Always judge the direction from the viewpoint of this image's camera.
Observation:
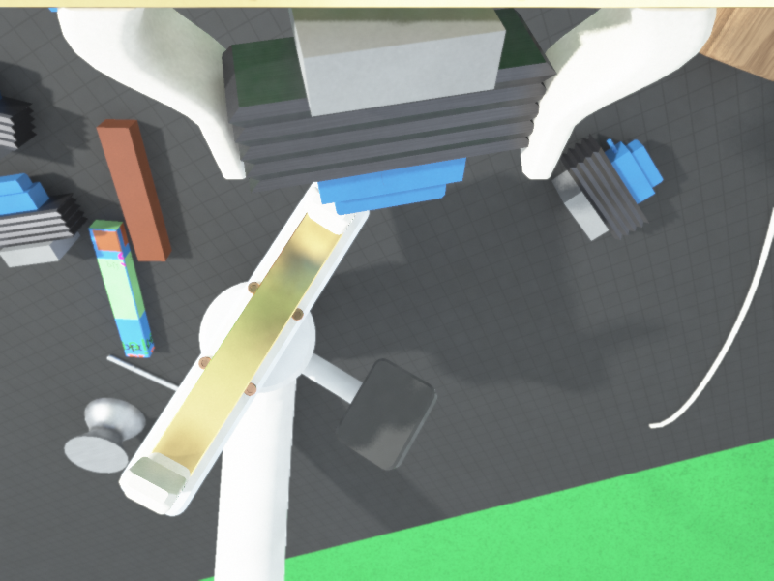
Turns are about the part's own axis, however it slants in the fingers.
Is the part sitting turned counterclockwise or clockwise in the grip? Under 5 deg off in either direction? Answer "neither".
Counterclockwise

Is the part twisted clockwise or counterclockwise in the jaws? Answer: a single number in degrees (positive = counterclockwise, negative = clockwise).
+13

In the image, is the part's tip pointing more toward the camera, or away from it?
Away
